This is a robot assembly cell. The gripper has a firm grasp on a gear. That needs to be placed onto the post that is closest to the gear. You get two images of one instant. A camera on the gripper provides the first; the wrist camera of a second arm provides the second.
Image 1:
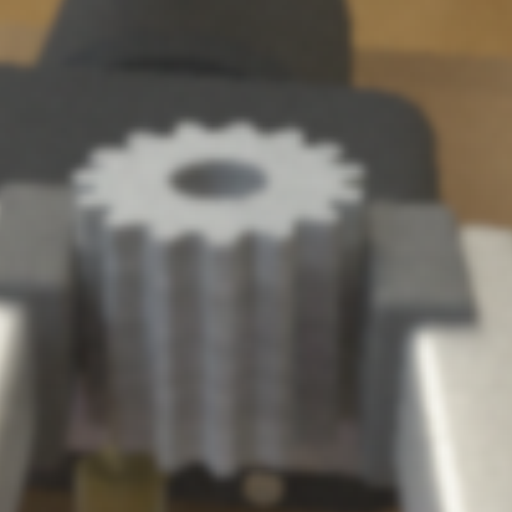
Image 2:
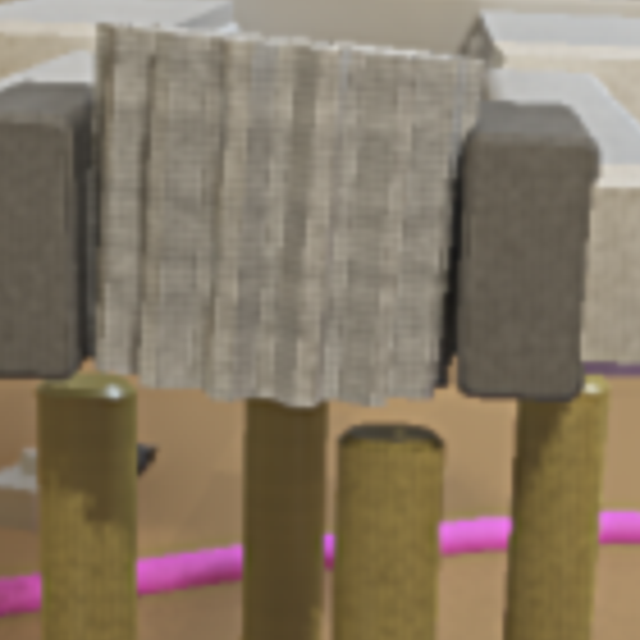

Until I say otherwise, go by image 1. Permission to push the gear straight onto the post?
Not yet. Tilt the gear's top 3.1 degrees right, pivoting on its lower end. Shift the gear 8 mm left and 3 mm toward the camera. Then slide it straight on.

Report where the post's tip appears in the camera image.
(121, 464)

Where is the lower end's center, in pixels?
(221, 399)

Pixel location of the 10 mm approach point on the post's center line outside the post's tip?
(124, 351)

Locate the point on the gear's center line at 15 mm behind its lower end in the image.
(219, 226)

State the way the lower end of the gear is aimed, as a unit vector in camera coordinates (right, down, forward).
[0.02, 0.94, 0.34]

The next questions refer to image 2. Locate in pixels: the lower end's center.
(268, 367)

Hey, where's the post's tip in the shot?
(391, 432)

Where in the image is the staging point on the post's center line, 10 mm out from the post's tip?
(397, 272)

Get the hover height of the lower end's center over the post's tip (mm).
4 mm

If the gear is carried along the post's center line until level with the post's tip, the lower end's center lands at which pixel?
(266, 438)

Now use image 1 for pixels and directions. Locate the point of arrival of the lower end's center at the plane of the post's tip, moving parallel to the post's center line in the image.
(219, 447)

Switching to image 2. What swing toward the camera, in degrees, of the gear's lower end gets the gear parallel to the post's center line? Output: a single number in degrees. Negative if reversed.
-0.1

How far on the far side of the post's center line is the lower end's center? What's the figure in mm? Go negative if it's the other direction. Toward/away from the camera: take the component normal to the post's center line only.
-3

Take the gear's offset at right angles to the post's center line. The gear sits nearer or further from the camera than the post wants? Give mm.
Nearer, 3 mm.
